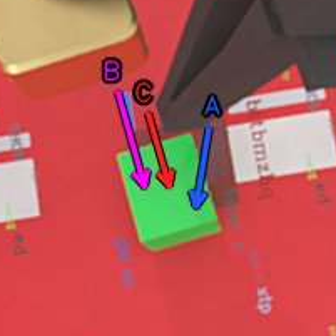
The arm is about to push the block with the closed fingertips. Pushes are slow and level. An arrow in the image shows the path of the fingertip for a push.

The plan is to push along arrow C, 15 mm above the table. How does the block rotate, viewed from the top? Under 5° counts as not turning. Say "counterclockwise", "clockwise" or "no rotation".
no rotation
